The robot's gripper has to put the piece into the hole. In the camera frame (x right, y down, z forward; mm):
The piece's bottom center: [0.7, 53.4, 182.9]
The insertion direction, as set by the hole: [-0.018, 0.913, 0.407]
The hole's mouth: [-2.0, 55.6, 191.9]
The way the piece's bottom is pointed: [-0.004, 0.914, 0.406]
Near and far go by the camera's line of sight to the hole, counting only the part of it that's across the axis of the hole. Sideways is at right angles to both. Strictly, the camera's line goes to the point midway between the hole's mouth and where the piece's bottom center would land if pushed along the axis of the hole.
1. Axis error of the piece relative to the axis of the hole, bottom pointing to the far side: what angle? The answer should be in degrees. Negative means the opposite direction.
0
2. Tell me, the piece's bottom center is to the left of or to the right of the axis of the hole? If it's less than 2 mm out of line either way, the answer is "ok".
right
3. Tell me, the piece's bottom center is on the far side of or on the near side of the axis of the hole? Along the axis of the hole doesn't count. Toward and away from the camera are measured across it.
near side
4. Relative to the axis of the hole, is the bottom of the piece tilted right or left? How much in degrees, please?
right, 1°
